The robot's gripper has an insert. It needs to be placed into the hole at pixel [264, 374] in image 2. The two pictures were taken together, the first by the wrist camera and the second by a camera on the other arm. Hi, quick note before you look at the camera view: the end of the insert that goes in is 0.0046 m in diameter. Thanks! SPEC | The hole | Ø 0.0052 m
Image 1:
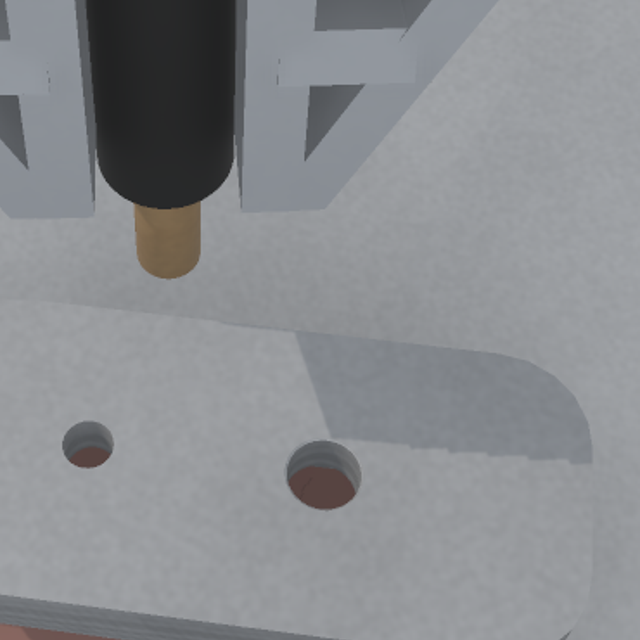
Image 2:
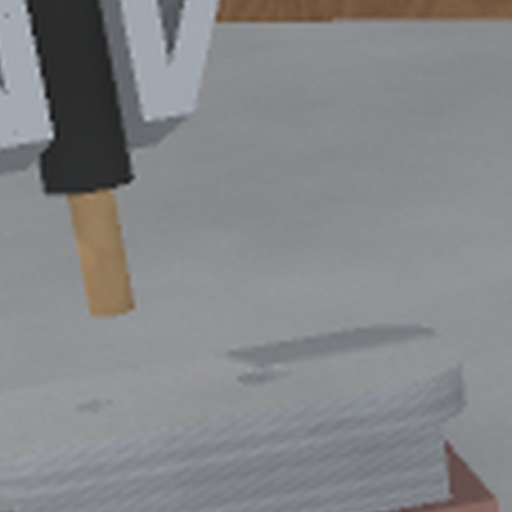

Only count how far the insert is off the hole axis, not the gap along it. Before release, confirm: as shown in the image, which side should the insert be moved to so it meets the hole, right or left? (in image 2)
Right
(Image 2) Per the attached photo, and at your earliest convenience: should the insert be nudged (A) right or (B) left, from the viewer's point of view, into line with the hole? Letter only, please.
A
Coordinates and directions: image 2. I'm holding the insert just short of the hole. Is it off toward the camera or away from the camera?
It's off away from the camera.
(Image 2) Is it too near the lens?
No
